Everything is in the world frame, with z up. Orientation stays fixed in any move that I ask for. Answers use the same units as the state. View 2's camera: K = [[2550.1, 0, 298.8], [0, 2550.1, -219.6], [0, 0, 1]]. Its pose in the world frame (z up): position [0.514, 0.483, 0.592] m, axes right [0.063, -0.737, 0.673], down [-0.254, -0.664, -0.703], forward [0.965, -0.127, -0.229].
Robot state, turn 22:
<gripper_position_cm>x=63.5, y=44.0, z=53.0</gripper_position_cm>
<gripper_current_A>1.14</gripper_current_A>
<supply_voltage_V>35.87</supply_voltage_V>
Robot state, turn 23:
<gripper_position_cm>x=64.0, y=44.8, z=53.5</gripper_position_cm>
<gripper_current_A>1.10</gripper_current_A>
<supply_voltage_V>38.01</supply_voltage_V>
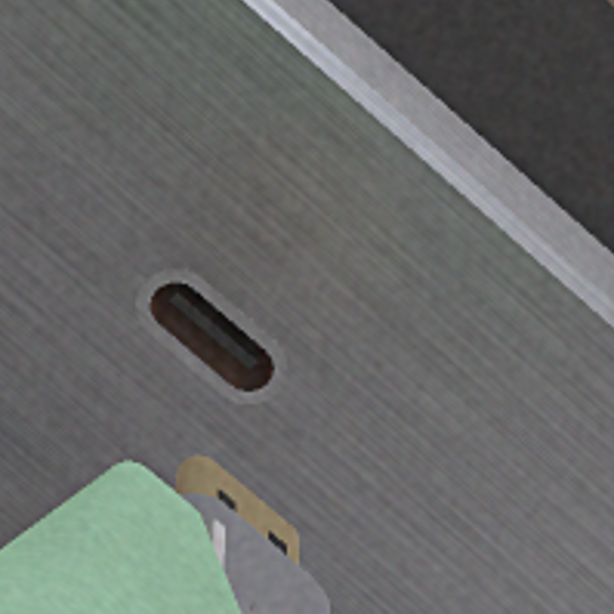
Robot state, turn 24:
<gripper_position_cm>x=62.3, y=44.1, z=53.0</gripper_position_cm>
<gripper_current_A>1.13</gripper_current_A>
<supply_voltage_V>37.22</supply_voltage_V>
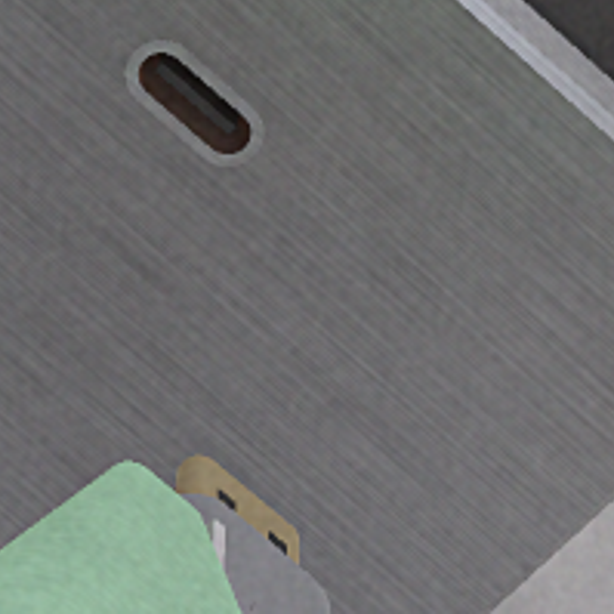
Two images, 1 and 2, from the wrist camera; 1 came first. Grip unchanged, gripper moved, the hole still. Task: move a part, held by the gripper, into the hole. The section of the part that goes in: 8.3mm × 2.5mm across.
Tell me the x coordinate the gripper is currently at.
62.3

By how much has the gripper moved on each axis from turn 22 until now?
x=-1.2, y=0.1, z=0.0

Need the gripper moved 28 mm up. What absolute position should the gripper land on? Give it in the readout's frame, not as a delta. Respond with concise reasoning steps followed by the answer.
Now at x=62.3, y=44.1, z=53.0
Move by x=0.0, y=0.0, z=2.8
x: 62.3 + 0.0 = 62.3
y: 44.1 + 0.0 = 44.1
z: 53.0 + 2.8 = 55.8
=> x=62.3, y=44.1, z=55.8
